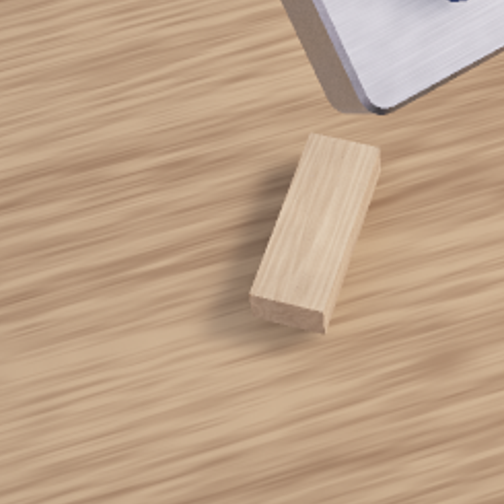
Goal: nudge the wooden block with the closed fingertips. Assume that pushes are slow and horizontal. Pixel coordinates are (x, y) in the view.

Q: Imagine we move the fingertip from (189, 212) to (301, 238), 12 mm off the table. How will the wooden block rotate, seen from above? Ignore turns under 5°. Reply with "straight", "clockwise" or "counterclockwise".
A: counterclockwise
